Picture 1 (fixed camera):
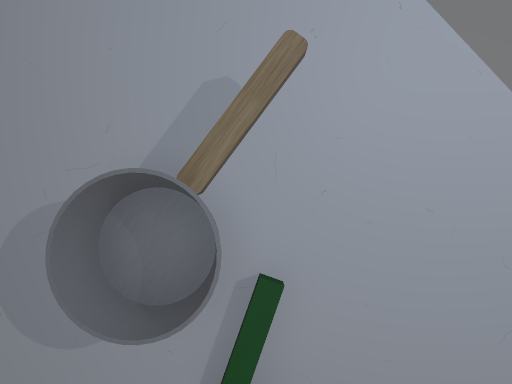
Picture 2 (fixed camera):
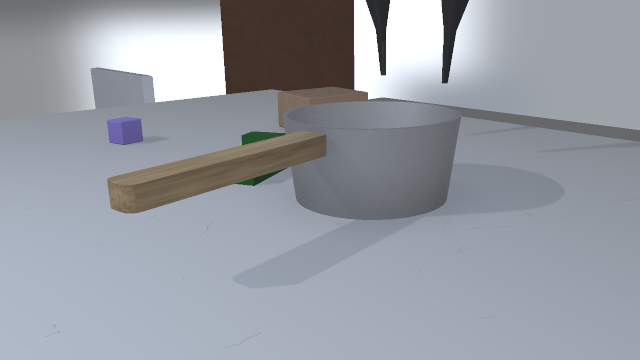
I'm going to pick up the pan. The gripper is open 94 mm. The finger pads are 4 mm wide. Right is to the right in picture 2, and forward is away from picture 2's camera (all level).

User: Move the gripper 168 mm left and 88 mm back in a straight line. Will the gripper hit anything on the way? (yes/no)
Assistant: no
